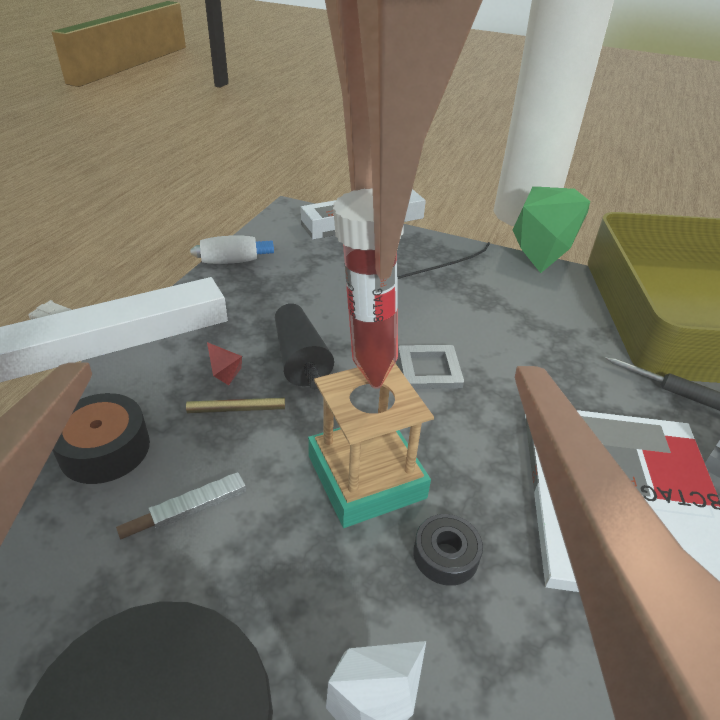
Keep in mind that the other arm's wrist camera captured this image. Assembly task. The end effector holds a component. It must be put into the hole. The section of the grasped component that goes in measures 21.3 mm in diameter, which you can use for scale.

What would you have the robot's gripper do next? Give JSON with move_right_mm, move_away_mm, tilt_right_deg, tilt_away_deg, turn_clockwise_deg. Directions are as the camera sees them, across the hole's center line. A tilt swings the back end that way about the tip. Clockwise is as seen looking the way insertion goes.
{"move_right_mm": -1.5, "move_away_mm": -8.3, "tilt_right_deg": 5, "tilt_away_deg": 2, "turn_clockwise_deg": 0}
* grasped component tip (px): (376, 384)
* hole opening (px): (372, 397)
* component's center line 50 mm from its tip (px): (372, 301)
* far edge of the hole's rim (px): (373, 381)
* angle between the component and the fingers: 5 degrees
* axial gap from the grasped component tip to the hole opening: 0.4 mm
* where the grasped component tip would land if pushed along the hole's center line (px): (376, 385)
